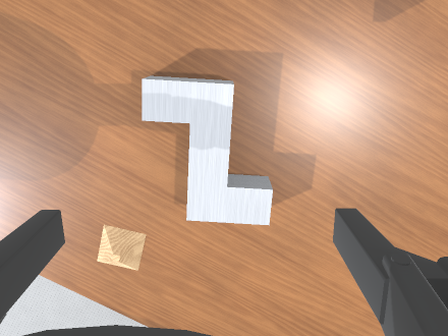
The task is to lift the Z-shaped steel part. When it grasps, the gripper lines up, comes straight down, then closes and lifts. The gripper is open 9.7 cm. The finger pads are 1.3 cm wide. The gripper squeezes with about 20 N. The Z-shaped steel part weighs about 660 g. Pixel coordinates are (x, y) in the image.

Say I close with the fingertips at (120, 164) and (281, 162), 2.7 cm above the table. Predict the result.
The fingers miss it, and close on air.
